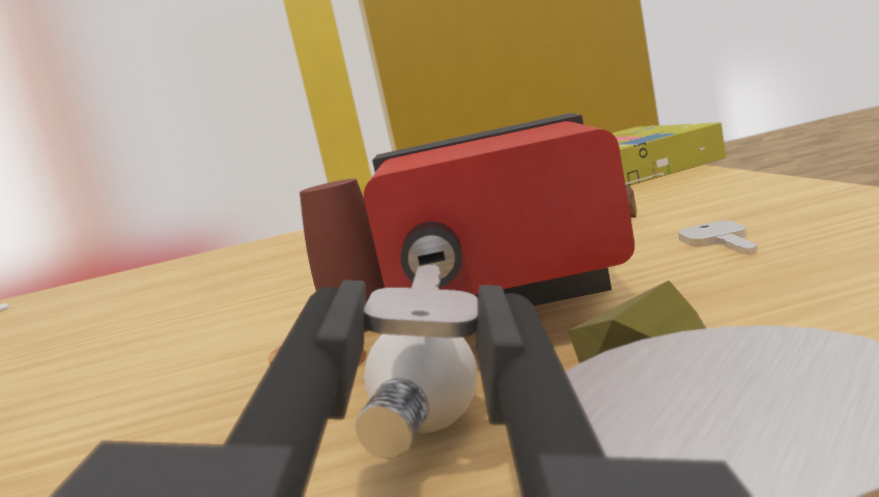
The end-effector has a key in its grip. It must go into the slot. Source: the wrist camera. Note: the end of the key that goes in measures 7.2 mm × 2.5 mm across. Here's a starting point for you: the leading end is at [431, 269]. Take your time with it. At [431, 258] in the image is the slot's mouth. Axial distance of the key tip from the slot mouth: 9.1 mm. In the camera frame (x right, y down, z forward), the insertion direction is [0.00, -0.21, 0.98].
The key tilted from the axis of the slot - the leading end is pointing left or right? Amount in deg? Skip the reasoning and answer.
Right, 3 degrees
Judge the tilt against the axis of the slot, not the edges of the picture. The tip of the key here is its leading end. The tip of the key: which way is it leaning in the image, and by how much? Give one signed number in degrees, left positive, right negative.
-3°
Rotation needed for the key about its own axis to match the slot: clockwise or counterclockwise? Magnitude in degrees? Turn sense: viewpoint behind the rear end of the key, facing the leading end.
Counterclockwise, 14 degrees
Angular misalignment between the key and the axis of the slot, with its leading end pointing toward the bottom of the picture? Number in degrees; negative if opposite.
0
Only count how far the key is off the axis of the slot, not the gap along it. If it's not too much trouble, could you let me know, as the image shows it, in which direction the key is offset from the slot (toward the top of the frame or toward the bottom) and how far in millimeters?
Toward the bottom of the frame, 1 mm
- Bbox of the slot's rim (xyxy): [417, 250, 445, 265]
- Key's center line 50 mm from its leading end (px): [418, 327]
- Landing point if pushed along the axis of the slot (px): [432, 262]
